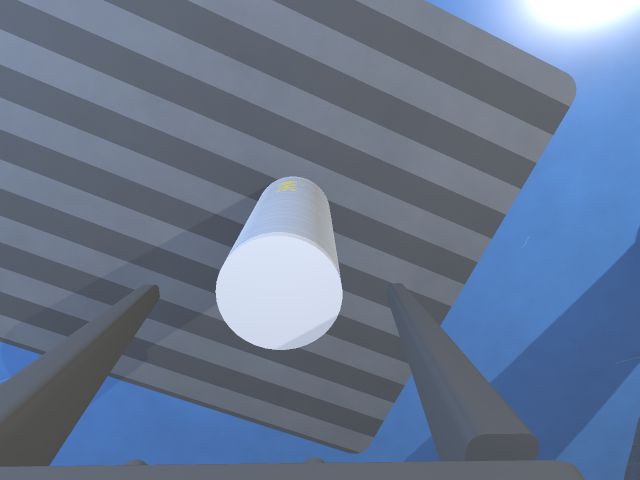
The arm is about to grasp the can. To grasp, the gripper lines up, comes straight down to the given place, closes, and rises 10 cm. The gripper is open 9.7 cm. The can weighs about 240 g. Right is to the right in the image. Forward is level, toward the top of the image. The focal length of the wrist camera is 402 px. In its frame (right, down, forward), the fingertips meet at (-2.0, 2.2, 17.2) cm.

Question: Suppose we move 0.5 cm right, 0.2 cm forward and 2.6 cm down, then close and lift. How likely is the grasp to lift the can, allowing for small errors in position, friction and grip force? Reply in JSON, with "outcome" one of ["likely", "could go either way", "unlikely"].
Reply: {"outcome": "likely"}

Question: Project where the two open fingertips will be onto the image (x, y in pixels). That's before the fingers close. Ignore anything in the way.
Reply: (187, 264) and (387, 263)

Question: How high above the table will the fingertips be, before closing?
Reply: 10.4 cm
